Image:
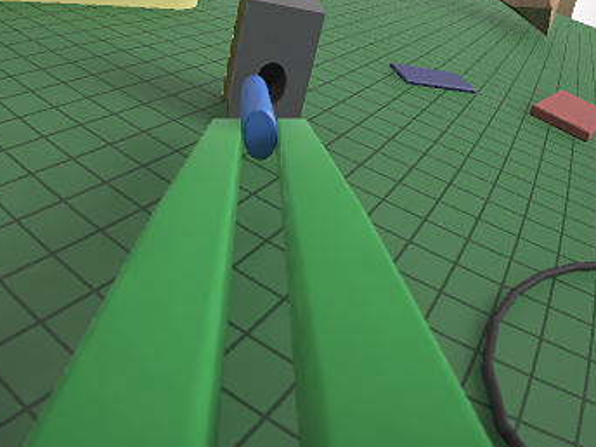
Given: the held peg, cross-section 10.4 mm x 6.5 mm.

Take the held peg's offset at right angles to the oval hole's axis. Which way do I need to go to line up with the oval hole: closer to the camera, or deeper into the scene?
Deeper into the scene.
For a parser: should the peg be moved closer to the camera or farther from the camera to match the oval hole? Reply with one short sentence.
It should be moved farther from the camera.
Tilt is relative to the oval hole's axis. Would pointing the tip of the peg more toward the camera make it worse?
No
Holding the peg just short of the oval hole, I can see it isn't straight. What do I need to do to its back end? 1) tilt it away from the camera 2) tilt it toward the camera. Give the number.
1
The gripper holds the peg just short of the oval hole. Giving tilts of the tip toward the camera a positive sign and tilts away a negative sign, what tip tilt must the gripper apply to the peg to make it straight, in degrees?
+8°
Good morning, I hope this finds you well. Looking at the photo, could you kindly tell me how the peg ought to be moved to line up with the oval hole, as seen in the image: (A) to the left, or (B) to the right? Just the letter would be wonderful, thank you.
B
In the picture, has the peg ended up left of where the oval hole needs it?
Yes
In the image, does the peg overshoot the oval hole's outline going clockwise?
No.
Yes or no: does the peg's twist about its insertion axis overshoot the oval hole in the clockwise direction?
No
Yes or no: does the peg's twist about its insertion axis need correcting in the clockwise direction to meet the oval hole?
Yes
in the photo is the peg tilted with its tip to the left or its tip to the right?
left
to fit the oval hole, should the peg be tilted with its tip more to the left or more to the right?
right
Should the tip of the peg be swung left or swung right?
It should be swung right.
